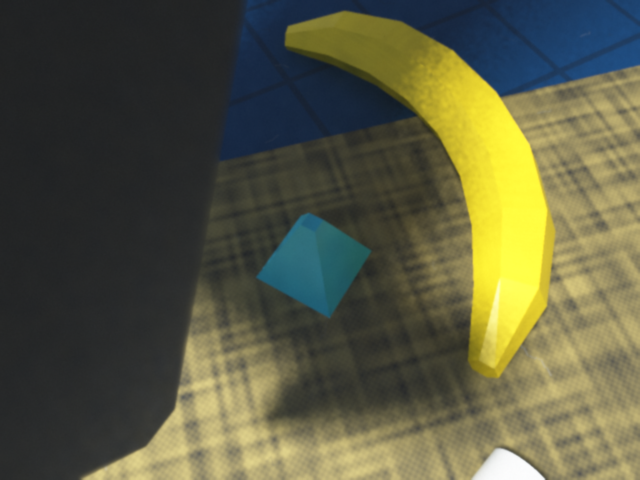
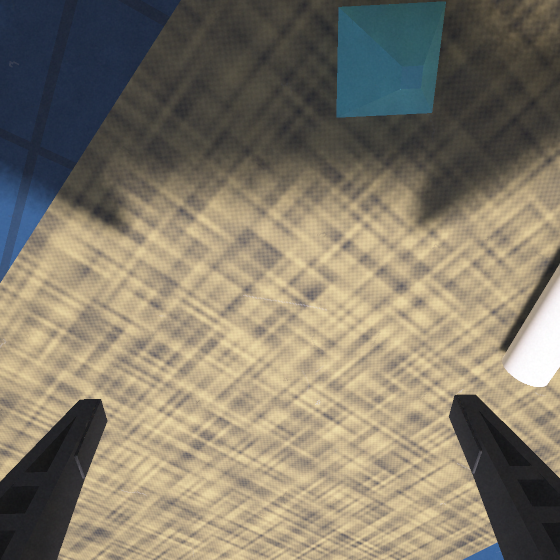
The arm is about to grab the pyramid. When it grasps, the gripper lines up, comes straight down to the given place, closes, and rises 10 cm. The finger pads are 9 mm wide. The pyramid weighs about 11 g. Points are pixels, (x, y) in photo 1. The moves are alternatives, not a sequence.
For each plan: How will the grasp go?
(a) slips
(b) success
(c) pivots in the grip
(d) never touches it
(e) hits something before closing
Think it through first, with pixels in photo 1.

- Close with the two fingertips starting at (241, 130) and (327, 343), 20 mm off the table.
Way in: clear.
The fingers overlap it by 7 mm from their tips.
They meet a corner or a slope.
That's too steep for friction to hold.
Answer: a

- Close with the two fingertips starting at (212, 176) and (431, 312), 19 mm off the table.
Way in: clear.
The fingers overlap it by 10 mm from their tips.
Width at the pads: 14 mm
Once gripped, the pads press on it about 25° from head-on.
Weight: about 11 g
Center of mass: (313, 252), 0 mm horizontally from the middle of where it's gripped
The pads can hold that.
Answer: b

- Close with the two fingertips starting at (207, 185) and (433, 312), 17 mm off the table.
Way in: clear.
The fingers overlap it by 12 mm from their tips.
Width at the pads: 15 mm
Once gripped, the pads press on it about 25° from head-on.
Weight: about 11 g
Center of mass: (313, 252), 1 mm horizontally from the middle of where it's gripped
The pads can hold that.
Answer: b

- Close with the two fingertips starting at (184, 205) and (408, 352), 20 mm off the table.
Way in: clear.
Between the pads: nothing. They close 4 mm to the side of it.
Answer: d

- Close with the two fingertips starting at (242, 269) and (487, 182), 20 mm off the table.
Way in: a finger hits the banana at (496, 159).
Answer: e
